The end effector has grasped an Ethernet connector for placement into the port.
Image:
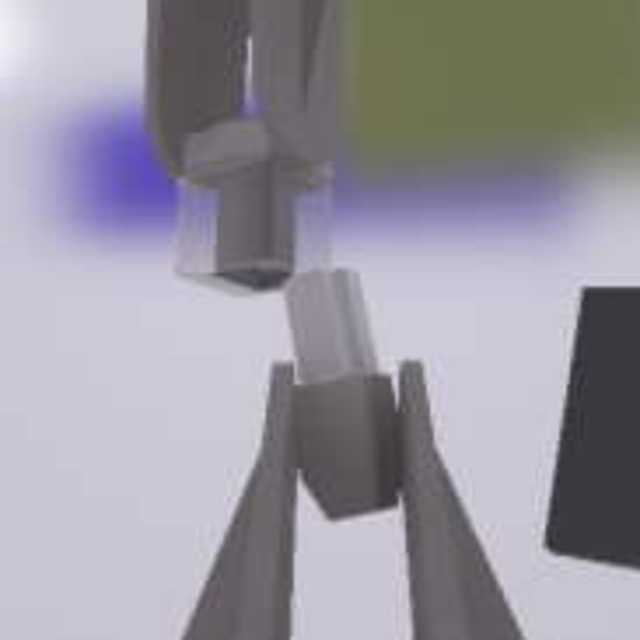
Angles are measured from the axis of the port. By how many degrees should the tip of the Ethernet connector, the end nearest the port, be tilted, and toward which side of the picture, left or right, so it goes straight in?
10° to the right
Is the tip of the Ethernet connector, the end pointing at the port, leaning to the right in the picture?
No
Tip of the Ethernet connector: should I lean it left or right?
Right.
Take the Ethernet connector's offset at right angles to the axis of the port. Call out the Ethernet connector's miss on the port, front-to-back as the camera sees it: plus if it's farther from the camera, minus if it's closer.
-6.0 mm
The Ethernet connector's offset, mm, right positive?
9.7 mm
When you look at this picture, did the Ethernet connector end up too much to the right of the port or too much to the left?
right
